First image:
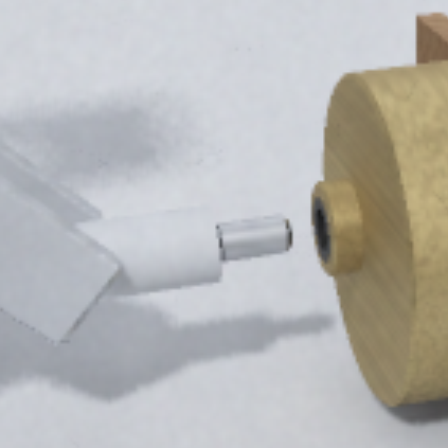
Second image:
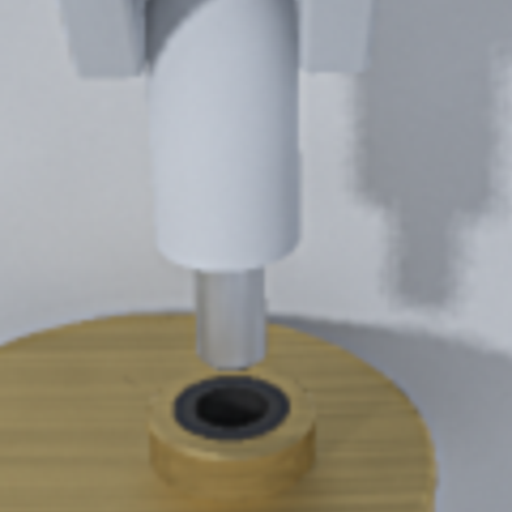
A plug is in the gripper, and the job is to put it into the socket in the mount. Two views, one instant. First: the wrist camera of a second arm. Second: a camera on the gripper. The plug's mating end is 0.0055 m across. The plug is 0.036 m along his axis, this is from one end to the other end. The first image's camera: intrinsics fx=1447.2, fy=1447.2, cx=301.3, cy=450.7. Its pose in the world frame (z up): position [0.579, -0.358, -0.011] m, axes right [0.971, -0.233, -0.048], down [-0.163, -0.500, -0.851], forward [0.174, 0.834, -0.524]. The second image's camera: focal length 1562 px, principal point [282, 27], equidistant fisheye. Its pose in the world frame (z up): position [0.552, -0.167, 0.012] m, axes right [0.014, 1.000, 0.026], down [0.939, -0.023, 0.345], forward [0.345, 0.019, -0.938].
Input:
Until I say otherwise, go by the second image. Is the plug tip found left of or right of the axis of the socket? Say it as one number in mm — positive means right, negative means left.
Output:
0

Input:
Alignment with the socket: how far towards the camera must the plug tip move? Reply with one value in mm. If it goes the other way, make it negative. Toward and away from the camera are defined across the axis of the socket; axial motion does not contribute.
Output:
0

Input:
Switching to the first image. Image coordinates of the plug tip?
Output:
[289, 232]

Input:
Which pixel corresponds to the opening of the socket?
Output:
[321, 229]

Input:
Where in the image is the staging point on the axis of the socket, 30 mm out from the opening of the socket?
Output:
[114, 258]

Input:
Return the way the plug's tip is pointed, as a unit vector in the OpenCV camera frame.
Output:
[0.97, -0.17, 0.17]

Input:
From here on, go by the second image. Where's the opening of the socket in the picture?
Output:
[231, 407]

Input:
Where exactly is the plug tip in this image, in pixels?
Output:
[232, 359]

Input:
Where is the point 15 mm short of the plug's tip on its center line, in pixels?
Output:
[226, 189]

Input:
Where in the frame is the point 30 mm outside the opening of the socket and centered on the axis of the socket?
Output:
[219, 61]

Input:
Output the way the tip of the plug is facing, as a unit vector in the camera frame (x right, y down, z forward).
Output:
[0.01, 0.94, 0.34]

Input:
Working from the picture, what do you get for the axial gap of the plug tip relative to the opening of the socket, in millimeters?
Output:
5

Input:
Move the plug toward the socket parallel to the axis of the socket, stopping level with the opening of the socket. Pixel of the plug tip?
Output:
[233, 408]

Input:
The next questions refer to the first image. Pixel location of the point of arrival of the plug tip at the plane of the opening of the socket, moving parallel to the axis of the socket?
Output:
[321, 228]
